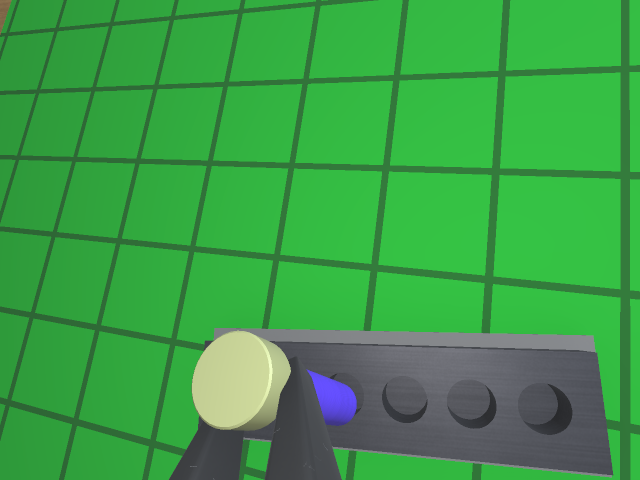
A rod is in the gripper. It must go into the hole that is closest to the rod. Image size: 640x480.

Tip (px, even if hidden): [338, 404]
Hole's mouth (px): [342, 395]
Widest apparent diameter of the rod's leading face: 36 px
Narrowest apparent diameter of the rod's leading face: 32 px
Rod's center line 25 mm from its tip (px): [314, 398]
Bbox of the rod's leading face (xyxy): [322, 386, 354, 422]
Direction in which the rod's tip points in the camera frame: [0.38, 0.42, 0.82]
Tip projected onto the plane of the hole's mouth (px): [342, 400]
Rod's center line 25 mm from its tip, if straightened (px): [322, 417]

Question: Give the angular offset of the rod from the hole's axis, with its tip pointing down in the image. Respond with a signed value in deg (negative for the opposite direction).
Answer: 13.6

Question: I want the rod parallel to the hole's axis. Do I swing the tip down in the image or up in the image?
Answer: Up

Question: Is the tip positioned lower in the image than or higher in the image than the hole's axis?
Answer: Lower

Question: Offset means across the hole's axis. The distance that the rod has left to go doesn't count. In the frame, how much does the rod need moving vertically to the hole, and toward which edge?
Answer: 2 mm, toward the top edge
